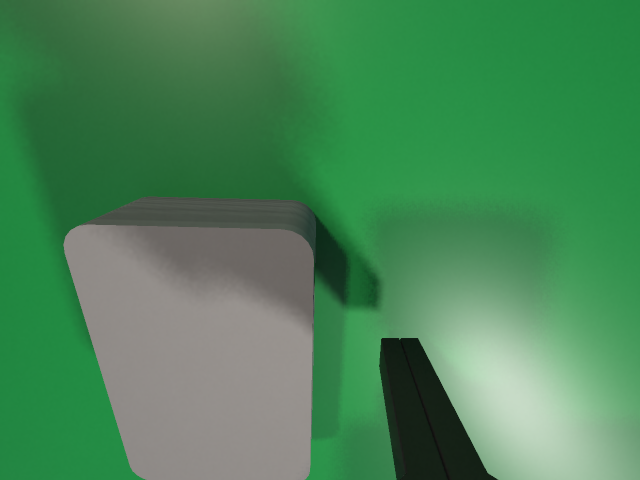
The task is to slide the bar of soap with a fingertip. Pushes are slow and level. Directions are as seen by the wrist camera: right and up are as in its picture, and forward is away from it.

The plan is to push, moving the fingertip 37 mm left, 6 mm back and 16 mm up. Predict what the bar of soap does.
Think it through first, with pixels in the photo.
The push goes from (398, 352) to (264, 300).
In the photo, it goes mostly left.
The center of mass is at (221, 346).
The push's line passes above the center of mass.
Pushing left, above the center of mass, turns it counterclockwise.
Answer: It slides, and turns counterclockwise by about 20° (seen from above).

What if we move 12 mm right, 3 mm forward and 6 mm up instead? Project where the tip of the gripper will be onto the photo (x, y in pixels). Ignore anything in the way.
(435, 327)
